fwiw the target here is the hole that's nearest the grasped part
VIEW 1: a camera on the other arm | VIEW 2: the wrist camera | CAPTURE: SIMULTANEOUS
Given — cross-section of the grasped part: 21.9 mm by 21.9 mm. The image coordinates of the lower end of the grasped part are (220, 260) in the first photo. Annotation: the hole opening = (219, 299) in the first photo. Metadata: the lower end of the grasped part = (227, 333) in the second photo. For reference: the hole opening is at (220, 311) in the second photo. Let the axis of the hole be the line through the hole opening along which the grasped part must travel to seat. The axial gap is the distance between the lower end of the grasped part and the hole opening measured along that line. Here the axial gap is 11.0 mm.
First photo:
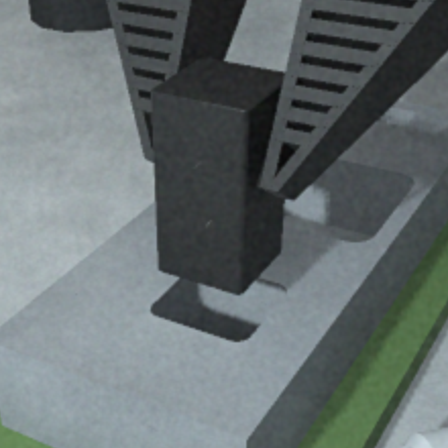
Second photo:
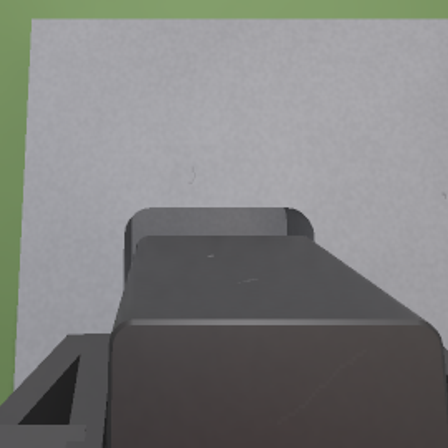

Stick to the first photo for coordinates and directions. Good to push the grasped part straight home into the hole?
Yes. It's lined up and straight, so push it straight in.

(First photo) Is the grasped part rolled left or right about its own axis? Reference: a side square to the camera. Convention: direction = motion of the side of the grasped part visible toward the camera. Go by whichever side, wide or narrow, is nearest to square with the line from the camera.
Left

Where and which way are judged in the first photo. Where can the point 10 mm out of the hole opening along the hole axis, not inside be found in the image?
(219, 264)

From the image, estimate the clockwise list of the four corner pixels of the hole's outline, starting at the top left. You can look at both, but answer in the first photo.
(144, 312), (198, 260), (292, 287), (243, 345)

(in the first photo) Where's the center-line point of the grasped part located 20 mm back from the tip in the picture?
(221, 182)

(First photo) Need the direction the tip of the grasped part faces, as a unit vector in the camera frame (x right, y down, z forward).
[0.02, 0.78, 0.62]

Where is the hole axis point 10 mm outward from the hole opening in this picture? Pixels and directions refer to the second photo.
(226, 330)

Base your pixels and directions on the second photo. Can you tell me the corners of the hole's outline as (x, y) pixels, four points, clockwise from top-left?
(124, 207), (313, 207), (323, 421), (121, 421)

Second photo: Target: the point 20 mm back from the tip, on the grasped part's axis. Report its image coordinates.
(244, 391)

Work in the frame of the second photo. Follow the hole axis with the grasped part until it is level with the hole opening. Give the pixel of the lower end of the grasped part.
(220, 311)

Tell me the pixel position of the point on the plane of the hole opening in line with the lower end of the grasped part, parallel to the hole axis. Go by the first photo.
(219, 299)
